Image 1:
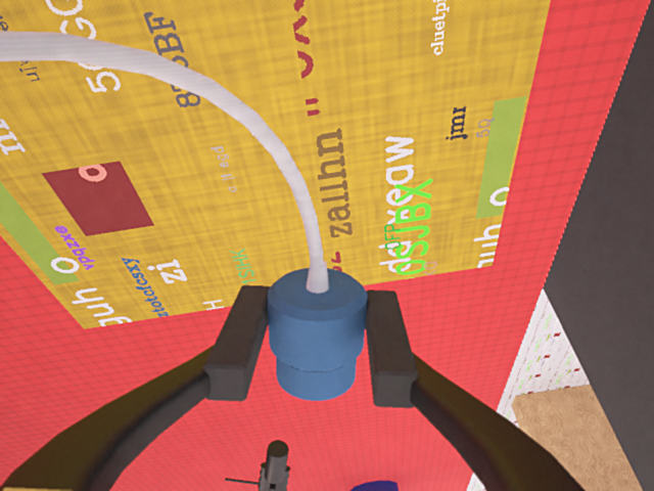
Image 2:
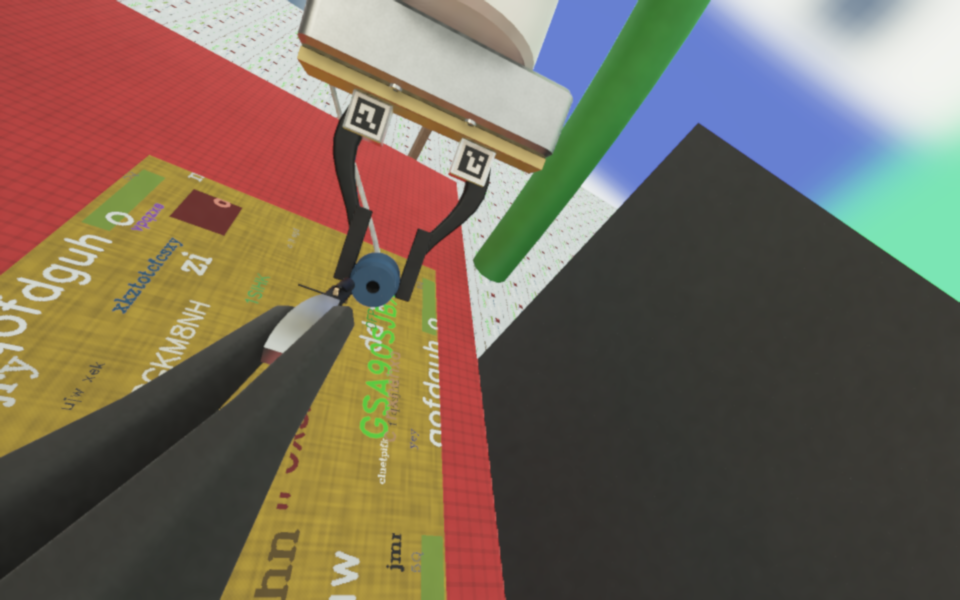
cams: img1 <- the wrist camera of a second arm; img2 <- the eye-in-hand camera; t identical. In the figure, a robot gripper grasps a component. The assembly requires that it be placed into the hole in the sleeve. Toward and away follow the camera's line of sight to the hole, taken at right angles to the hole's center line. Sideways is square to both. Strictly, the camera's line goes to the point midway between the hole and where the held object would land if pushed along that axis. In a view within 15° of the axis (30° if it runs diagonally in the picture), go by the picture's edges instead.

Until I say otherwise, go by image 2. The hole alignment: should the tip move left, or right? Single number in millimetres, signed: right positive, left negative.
9.4

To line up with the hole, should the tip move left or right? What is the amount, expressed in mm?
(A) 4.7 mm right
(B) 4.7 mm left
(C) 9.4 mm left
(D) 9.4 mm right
D

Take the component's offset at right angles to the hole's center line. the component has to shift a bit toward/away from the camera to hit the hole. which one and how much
away, 3.6 mm

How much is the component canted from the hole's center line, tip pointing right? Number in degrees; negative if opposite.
6

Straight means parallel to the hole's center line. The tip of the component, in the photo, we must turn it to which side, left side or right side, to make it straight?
left

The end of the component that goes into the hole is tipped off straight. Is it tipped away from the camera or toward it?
toward

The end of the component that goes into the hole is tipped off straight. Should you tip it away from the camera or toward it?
away
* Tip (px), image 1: [278, 448]
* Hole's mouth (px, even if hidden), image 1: [316, 373]
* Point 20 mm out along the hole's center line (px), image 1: [314, 434]
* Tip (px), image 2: [347, 284]
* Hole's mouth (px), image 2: [372, 287]
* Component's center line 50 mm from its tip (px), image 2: [290, 342]
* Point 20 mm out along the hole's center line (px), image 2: [367, 301]
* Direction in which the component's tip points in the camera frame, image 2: [-0.02, -0.34, 0.94]
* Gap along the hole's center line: 20.7 mm
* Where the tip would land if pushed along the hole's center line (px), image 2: [355, 271]
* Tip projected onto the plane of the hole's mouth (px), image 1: [276, 384]
